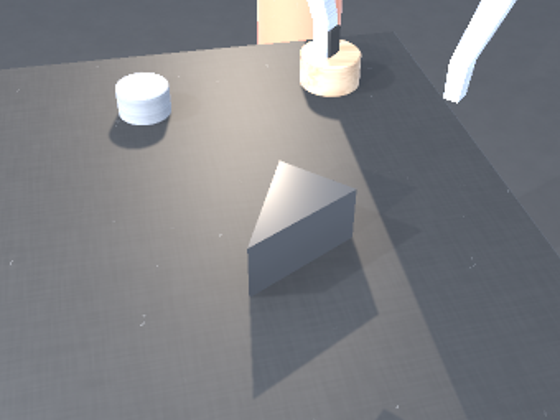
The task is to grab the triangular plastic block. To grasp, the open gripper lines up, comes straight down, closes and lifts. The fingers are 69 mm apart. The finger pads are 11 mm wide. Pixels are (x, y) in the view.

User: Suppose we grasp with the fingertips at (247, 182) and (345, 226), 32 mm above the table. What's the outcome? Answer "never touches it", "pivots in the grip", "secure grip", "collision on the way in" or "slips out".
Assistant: secure grip
